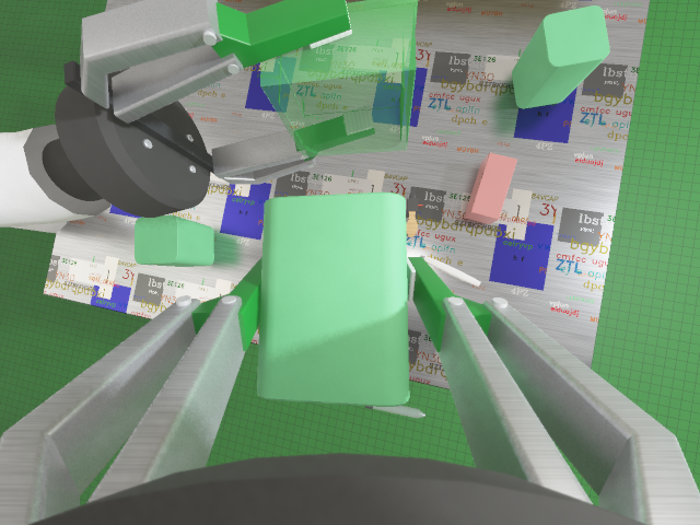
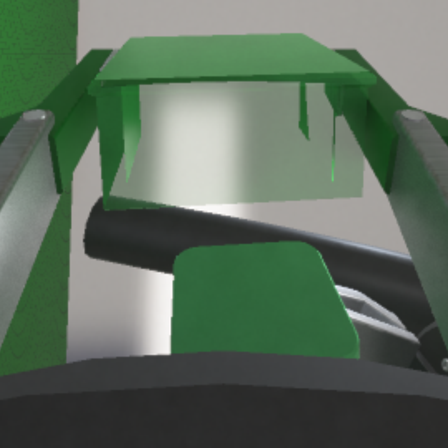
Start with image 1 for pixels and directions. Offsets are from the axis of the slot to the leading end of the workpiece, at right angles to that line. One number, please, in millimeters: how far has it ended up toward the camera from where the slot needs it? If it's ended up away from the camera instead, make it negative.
+9.5 mm
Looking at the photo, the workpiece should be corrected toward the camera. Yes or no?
No
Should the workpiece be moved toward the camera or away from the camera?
away from the camera
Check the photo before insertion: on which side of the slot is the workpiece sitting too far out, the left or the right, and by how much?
The left, 2.4 mm
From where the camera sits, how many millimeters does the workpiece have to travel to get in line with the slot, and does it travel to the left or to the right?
2.4 mm, to the right
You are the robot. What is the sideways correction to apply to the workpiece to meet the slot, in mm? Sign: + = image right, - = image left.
+2.4 mm
